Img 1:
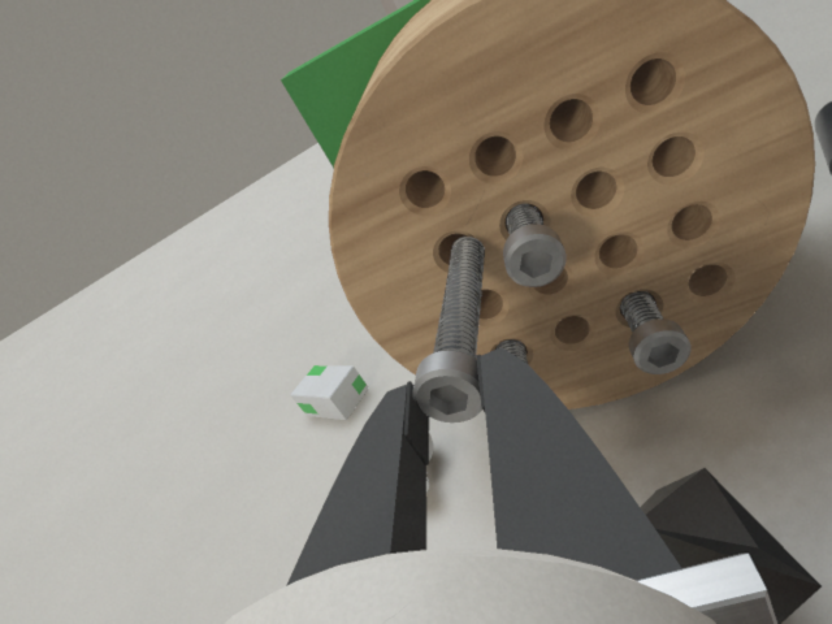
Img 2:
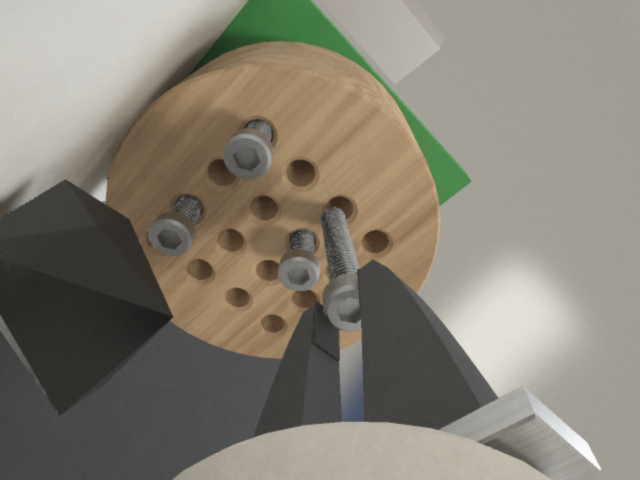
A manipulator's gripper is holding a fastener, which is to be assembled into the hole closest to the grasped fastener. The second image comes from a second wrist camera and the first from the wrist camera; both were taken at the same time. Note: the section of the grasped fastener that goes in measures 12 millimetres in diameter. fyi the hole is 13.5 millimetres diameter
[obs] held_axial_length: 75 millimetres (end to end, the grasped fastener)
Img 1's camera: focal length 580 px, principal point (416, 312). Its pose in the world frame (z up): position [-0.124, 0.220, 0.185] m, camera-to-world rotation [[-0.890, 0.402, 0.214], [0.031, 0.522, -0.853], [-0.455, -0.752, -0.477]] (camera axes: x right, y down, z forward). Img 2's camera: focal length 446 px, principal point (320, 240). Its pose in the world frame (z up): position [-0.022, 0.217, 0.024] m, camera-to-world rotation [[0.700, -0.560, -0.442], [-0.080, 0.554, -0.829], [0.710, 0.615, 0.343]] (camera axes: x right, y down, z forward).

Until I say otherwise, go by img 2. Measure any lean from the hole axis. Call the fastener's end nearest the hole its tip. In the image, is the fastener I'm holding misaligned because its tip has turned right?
No

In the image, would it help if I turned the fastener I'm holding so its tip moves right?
Yes

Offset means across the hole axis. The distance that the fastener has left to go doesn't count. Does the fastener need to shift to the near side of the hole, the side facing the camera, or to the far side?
near

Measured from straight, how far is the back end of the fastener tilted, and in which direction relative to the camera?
4°, toward the camera

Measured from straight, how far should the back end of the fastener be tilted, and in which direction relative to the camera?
4°, away from the camera

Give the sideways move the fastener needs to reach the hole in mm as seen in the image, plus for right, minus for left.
+3.2 mm

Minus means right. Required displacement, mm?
-3.2 mm

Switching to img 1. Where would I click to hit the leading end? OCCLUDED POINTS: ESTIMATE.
(468, 250)

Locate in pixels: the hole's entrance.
(457, 252)

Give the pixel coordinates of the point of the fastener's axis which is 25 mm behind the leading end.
(463, 289)

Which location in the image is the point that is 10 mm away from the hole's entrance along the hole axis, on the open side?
(457, 266)

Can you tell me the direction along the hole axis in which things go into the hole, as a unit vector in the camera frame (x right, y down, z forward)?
[0.04, -0.55, 0.83]

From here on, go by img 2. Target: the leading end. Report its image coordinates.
(332, 218)

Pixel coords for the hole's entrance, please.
(339, 210)

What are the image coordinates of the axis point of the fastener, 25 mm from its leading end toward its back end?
(337, 241)

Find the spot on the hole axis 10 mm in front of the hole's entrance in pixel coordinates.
(339, 220)

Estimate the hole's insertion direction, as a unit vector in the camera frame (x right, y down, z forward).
[0.03, -0.51, 0.86]

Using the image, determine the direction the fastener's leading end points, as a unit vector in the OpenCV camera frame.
[-0.06, -0.44, 0.89]

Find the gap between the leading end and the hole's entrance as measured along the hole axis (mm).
1.7

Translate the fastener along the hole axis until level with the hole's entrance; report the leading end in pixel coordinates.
(332, 216)

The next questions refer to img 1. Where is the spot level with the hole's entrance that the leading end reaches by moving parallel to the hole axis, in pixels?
(468, 248)
